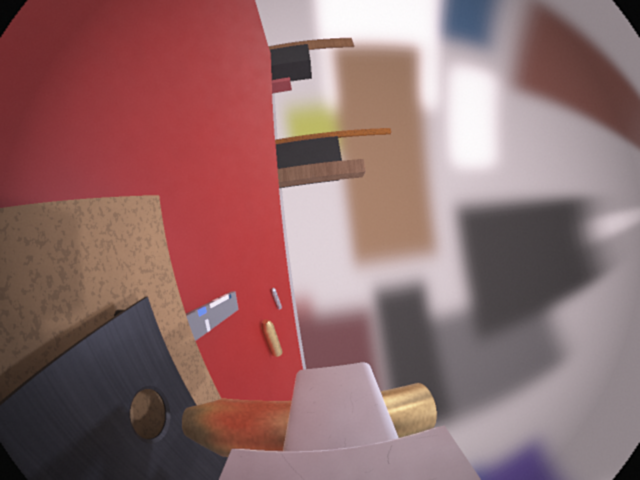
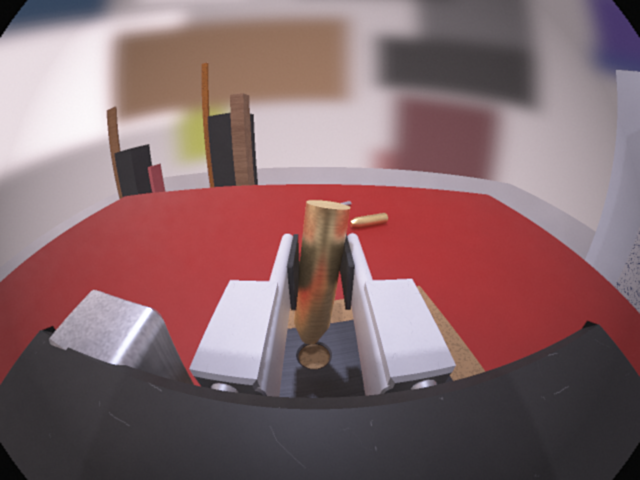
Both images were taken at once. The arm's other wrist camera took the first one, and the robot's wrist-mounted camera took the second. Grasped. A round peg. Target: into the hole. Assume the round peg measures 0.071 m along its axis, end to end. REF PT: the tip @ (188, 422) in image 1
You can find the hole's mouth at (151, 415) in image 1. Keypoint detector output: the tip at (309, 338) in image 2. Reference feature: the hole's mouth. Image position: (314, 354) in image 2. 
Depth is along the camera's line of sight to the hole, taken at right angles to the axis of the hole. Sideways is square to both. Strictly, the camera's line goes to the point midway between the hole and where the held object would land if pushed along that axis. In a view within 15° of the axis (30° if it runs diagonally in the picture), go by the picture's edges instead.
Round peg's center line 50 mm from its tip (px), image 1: (358, 423)
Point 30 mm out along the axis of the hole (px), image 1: (229, 431)
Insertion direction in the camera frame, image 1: [-0.99, 0.12, 0.02]
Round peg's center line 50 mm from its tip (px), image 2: (321, 252)
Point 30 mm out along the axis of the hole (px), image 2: (312, 321)
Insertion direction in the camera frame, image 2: [0.00, 0.89, 0.46]
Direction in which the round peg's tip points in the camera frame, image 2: [-0.13, 0.94, 0.30]
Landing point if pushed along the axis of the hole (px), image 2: (310, 356)
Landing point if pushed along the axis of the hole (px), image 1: (147, 411)
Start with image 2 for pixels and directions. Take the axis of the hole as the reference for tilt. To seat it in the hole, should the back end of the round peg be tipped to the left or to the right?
left
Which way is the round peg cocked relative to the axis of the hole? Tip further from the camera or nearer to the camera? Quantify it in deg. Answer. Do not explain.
Nearer, 9.0 degrees
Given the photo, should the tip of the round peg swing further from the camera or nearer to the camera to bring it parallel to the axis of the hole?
Further
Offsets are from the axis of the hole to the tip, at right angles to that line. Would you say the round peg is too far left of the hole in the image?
Yes
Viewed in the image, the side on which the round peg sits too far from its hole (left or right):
Left
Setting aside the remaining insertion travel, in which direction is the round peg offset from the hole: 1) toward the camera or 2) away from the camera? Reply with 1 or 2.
1
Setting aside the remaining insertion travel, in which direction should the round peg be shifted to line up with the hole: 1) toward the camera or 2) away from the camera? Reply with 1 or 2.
2
